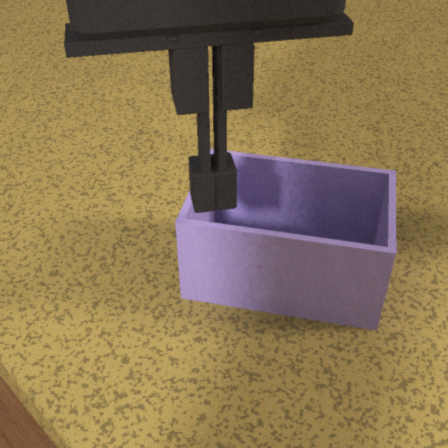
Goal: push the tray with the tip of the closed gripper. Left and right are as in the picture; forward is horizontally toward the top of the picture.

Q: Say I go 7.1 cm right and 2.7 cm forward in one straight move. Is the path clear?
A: Yes.
